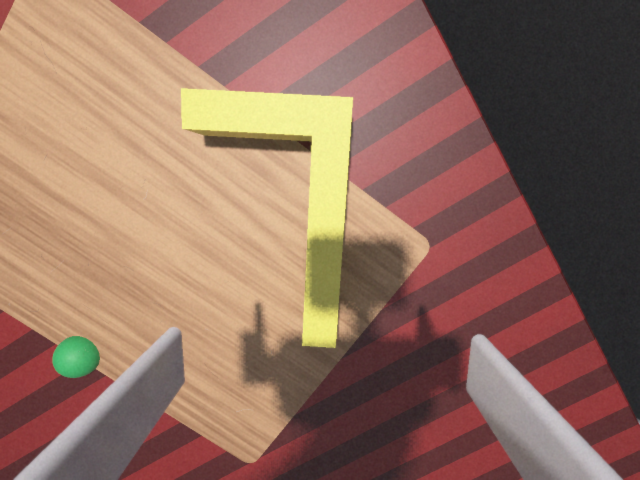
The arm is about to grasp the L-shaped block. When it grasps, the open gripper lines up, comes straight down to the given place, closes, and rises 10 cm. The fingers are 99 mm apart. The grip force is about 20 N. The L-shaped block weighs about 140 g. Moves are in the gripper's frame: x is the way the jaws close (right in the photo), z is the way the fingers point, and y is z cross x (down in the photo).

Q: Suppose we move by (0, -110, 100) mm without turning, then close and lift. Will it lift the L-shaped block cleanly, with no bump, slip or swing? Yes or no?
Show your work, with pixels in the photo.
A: Open fingertips: (244, 91) and (415, 93)
Their height above the table: 19 mm
Way in: a finger hits the L-shaped block at (231, 102).
Answer: No
